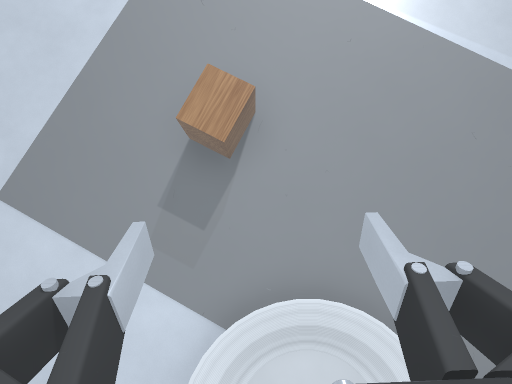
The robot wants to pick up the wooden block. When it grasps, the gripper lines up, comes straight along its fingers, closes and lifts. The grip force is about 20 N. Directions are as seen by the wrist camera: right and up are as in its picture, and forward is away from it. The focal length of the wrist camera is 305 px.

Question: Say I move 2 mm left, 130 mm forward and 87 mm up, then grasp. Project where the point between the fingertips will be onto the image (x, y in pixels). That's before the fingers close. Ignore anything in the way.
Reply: (253, 114)

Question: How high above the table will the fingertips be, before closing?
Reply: 30 mm

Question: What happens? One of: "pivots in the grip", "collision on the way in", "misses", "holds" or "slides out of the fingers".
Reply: collision on the way in
